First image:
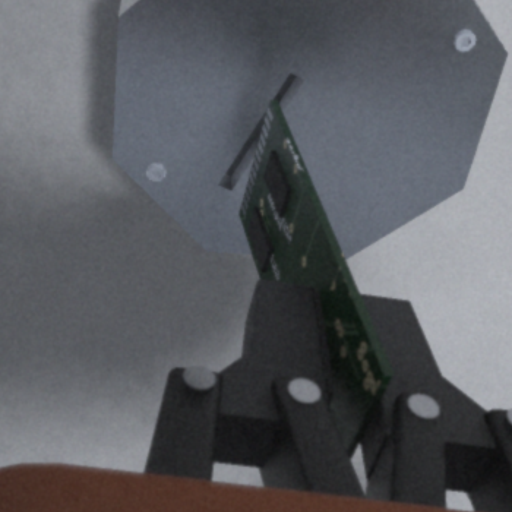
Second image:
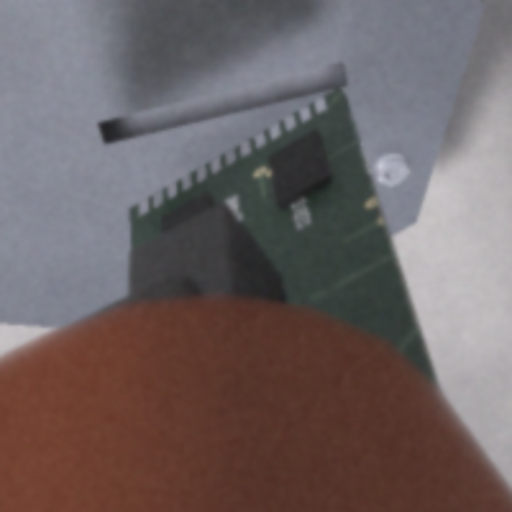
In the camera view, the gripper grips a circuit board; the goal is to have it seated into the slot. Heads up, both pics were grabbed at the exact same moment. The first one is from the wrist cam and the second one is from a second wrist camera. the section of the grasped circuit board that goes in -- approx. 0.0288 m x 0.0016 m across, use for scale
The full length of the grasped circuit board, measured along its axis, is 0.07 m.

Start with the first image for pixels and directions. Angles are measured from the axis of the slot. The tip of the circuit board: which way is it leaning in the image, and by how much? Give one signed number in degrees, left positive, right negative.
9.7°

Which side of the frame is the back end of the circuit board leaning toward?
Right

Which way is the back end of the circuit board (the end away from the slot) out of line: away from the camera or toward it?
Away from the camera

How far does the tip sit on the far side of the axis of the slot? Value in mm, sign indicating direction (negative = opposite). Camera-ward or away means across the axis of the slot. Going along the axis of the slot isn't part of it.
0

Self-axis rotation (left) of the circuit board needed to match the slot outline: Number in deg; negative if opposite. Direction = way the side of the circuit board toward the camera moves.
-17.8

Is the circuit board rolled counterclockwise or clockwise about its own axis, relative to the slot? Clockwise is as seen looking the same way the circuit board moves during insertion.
counterclockwise

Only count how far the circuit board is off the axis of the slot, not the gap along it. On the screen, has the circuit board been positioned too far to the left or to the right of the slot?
It has been positioned too far to the left.

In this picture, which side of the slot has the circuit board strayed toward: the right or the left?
It has strayed toward the left.

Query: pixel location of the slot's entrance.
(259, 134)

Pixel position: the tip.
(257, 159)

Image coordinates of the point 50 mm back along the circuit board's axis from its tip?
(323, 339)

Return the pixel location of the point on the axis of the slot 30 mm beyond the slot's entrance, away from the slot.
(267, 214)

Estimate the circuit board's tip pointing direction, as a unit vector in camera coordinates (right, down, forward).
[-0.18, -0.69, 0.70]

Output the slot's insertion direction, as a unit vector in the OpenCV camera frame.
[0.00, -0.62, 0.78]

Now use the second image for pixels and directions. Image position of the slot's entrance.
(221, 104)

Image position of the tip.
(236, 153)

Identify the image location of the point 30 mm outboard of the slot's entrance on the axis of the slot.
(246, 256)

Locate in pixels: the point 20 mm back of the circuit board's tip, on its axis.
(247, 226)

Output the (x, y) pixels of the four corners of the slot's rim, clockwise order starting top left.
(97, 122), (342, 62), (347, 85), (104, 144)

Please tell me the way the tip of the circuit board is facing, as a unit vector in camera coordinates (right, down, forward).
[0.05, -0.45, 0.89]

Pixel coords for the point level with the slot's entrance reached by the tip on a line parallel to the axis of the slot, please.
(228, 107)

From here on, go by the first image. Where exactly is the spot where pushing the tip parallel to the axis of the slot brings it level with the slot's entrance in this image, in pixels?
(255, 135)

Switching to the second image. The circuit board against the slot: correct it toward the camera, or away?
toward the camera

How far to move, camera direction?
1 mm toward the camera.
